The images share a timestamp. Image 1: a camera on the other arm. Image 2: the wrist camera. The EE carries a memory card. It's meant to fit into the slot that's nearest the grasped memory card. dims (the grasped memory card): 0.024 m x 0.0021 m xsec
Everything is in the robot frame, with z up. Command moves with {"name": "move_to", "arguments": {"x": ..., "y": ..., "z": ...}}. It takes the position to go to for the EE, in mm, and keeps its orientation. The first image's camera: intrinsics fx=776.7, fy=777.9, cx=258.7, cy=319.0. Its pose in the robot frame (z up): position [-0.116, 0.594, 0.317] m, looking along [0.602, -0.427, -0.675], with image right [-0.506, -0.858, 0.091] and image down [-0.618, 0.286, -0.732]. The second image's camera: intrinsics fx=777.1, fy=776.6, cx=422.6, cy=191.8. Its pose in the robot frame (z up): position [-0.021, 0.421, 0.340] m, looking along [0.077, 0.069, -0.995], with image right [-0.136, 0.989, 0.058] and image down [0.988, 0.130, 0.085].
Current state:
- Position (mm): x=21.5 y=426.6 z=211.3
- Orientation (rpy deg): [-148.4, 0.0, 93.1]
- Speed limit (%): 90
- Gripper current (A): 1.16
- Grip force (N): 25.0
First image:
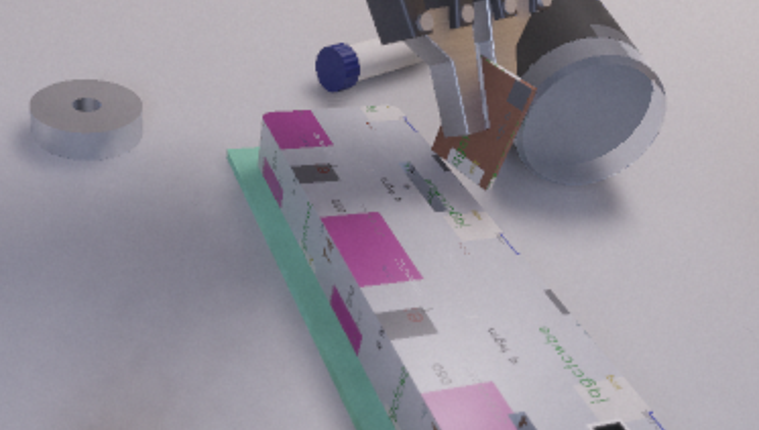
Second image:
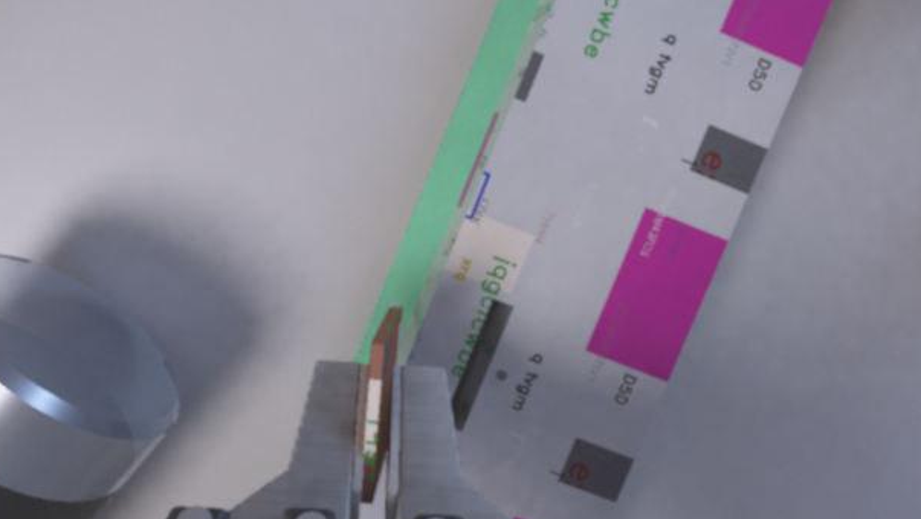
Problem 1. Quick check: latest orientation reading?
[-148.4, 0.0, 93.1]

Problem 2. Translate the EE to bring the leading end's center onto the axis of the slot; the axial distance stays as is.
{"name": "move_to", "arguments": {"x": 19.7, "y": 442.6, "z": 211.3}}

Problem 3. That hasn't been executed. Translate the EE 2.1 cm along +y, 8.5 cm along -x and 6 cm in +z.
{"name": "move_to", "arguments": {"x": -63.5, "y": 447.6, "z": 271.3}}
